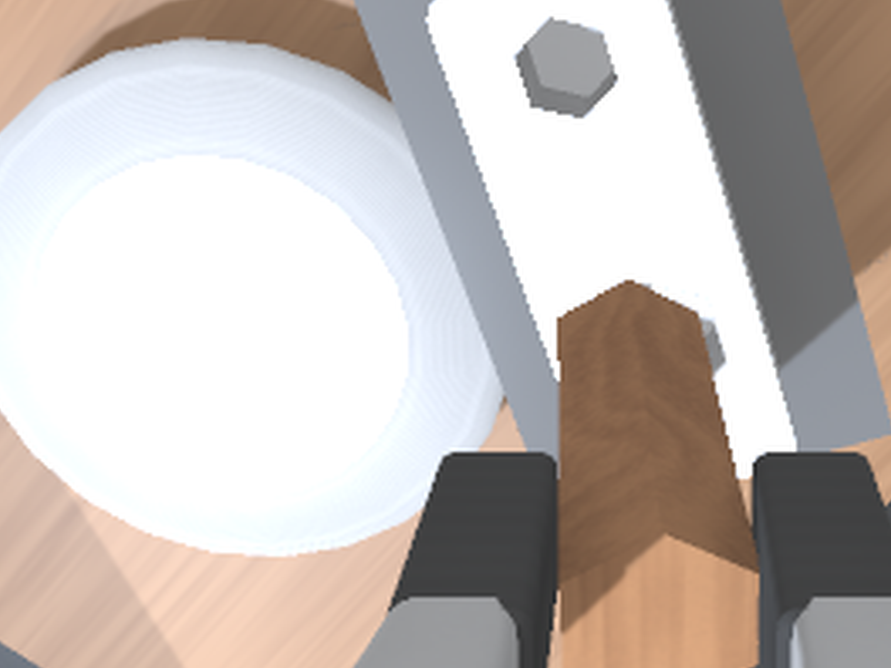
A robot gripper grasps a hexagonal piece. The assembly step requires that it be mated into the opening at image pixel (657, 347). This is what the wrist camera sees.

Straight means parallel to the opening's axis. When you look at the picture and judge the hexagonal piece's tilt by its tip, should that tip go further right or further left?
The tip should go further right.
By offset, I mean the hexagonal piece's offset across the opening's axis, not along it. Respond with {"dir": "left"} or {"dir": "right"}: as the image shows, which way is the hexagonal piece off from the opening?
{"dir": "left"}
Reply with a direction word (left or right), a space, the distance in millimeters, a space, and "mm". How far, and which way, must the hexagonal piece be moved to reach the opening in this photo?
right 4 mm
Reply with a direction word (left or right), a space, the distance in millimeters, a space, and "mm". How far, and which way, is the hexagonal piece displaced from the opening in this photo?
left 4 mm
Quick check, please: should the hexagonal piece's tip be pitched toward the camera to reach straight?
No
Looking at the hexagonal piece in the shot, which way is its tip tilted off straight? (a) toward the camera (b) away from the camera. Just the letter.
a
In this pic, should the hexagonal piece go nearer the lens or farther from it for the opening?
Farther
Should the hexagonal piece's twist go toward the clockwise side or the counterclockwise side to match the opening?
counterclockwise
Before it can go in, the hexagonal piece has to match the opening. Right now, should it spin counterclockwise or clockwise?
counterclockwise
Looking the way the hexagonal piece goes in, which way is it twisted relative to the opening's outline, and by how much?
Clockwise, 17°
